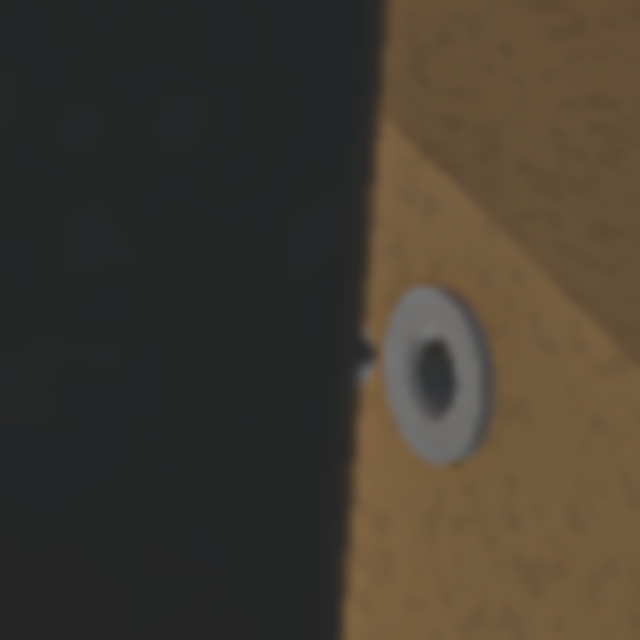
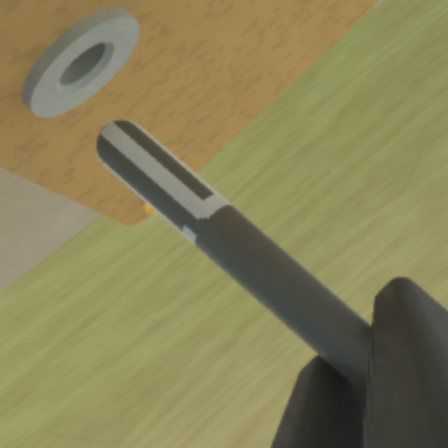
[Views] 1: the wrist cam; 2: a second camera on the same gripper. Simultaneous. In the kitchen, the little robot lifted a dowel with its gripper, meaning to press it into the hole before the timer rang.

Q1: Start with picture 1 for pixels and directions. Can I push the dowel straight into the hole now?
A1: Not yet. Swing the dowel's tail end 9° toward the top of the picture and 2° to the far side, pivoting on its tip. Shift the dowel 2.3 mm toward the bottom of the picture and 0.9 mm to the far side. Then guide it straight in.
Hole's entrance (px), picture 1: (431, 375)
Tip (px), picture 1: (369, 346)
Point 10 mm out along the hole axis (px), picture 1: (294, 392)
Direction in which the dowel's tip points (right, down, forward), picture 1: [0.88, -0.27, 0.40]
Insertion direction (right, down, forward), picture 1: [0.92, -0.11, 0.37]
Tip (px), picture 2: (105, 130)
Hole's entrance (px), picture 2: (86, 68)
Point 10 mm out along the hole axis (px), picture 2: (166, 154)
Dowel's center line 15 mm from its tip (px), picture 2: (234, 243)
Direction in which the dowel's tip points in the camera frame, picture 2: [-0.73, -0.63, 0.24]
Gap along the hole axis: 4.8 mm
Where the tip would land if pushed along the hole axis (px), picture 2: (67, 89)
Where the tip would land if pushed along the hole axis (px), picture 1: (434, 339)

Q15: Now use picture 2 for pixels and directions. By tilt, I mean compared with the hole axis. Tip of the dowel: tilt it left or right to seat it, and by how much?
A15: Right by 6°

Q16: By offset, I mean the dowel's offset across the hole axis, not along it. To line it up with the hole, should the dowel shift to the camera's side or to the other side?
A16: the camera's side

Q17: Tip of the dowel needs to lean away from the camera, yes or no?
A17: No

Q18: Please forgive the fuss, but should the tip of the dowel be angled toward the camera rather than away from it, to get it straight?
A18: Yes
